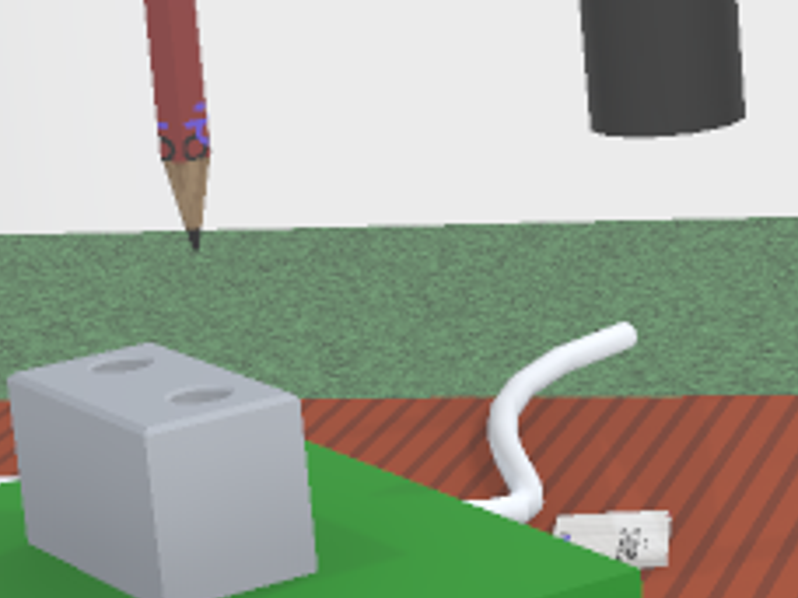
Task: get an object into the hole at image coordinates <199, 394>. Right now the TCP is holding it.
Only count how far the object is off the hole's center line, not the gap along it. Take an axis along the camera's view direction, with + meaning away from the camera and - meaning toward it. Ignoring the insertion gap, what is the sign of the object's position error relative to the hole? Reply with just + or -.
+
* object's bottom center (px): (195, 250)
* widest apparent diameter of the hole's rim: 63 px
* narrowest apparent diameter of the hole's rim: 16 px
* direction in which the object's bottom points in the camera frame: [0.08, 0.95, 0.30]
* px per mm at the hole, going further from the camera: 1.4
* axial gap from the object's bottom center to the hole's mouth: 20.0 mm
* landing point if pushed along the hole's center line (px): (207, 353)
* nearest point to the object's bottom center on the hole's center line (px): (187, 286)
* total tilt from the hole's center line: 1.1 deg
